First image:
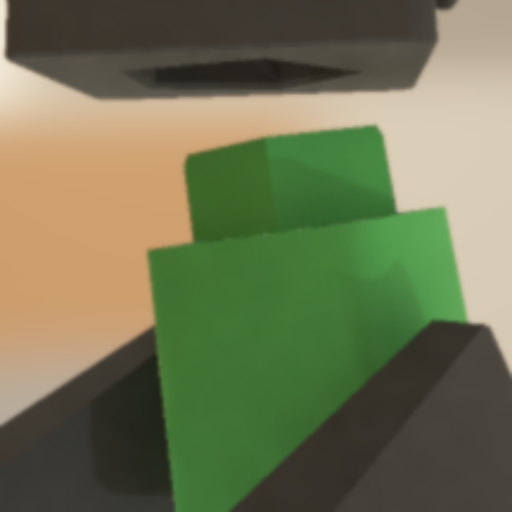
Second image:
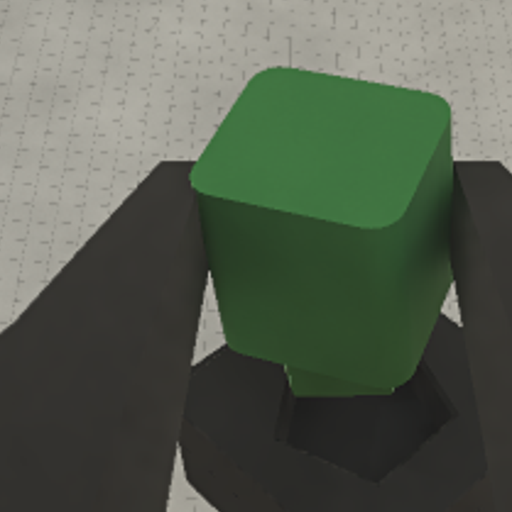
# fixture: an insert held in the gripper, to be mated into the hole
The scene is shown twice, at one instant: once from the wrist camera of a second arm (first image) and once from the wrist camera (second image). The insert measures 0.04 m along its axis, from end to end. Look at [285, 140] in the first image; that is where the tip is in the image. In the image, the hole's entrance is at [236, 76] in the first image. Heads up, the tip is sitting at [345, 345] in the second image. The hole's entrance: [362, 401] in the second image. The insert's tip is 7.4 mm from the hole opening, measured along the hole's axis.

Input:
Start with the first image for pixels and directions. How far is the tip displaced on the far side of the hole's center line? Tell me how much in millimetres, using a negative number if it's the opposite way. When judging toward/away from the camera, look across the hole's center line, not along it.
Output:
1
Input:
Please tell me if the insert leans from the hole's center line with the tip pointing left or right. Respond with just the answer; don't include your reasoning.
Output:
left
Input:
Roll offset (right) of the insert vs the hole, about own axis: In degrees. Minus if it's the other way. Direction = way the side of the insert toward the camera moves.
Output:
-25
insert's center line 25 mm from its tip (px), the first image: [322, 373]
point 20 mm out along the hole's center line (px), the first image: [240, 257]
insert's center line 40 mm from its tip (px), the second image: [322, 144]
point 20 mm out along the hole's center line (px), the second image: [364, 324]
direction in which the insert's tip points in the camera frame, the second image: [0.07, 0.69, 0.72]
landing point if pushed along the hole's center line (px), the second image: [345, 373]
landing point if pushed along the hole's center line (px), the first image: [283, 77]
